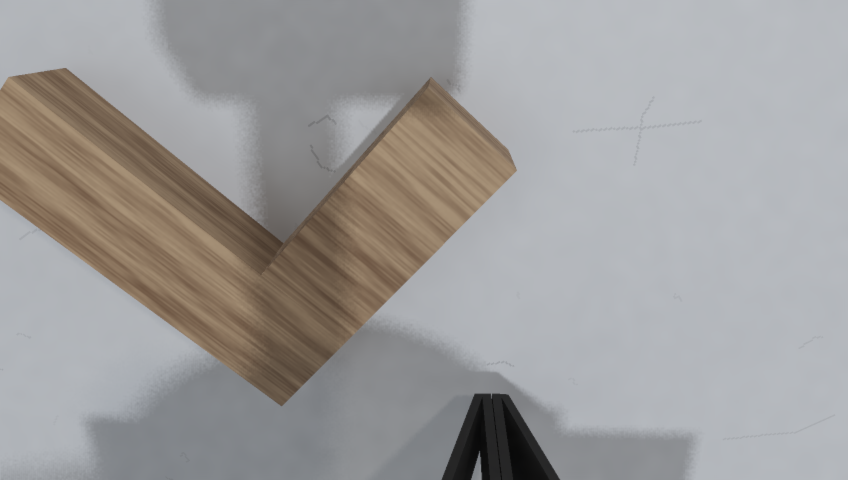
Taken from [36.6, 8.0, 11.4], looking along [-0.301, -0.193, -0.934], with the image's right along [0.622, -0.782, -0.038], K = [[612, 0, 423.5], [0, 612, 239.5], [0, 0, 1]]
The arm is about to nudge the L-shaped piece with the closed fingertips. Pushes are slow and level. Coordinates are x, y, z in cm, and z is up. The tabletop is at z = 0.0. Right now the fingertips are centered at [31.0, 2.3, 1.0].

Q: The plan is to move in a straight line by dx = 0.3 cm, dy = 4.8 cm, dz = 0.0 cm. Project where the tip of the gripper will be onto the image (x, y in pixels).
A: [303, 274]

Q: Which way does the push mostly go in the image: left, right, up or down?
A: left

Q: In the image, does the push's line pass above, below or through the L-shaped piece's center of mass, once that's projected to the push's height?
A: Through it

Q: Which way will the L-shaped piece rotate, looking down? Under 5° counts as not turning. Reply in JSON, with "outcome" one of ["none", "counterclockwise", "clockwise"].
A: {"outcome": "none"}

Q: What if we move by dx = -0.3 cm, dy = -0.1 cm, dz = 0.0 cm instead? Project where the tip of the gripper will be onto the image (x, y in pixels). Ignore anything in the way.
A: [485, 432]
